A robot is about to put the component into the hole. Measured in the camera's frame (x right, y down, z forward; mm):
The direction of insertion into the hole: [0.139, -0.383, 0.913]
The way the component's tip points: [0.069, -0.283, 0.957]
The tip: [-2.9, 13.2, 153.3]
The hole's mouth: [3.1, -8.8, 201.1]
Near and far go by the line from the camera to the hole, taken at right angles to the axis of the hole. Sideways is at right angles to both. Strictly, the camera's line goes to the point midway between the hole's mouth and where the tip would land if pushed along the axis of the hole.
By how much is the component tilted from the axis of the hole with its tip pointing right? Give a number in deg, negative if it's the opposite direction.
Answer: -2

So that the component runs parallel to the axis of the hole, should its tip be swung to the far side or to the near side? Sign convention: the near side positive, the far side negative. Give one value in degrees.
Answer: +7

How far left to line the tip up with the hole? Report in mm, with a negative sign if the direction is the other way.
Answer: +1.9

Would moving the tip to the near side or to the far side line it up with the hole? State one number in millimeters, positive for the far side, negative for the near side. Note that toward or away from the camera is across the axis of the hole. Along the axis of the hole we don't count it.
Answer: -1.3
